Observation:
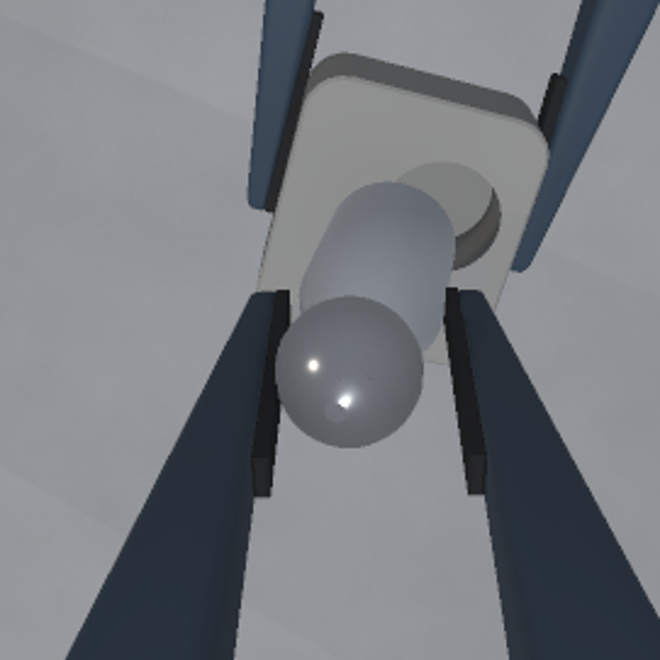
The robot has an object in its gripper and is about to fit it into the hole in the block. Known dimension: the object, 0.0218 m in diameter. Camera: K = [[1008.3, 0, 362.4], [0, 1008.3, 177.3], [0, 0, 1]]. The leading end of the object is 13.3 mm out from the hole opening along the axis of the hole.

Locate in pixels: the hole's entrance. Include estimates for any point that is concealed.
[440, 218]
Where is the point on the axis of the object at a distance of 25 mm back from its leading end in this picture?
[369, 308]
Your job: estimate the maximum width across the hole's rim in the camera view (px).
122
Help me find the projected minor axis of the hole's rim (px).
110
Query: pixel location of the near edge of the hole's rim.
[434, 162]
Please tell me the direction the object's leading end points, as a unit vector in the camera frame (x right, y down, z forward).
[0.16, -0.35, 0.93]
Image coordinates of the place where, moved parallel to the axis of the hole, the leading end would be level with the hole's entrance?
[389, 209]
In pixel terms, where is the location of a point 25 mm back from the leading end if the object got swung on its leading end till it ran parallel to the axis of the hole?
[396, 314]
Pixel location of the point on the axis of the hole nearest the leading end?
[446, 250]
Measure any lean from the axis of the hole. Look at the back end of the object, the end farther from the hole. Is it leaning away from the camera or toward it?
Toward it
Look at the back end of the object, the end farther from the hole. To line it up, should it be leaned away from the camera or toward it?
Away
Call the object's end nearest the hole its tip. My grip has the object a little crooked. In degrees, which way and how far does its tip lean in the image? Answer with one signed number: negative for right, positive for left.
-9°
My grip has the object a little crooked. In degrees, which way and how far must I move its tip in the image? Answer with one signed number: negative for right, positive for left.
9°
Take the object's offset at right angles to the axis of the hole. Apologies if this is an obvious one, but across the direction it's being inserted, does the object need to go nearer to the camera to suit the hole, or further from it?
further
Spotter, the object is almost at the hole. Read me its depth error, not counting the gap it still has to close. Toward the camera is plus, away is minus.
+3 mm
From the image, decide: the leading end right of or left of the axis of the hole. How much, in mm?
9 mm left
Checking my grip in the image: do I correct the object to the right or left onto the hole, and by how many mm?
Right, 9 mm
